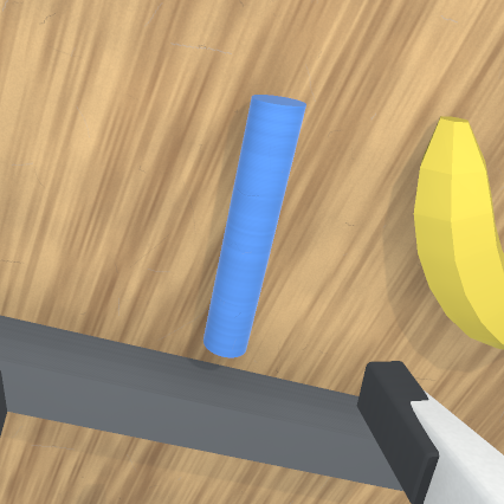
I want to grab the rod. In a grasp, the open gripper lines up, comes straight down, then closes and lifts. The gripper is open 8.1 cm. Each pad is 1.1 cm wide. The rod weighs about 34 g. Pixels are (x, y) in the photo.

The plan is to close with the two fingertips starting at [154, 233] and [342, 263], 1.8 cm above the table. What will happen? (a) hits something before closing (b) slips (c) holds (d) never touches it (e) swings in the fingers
b
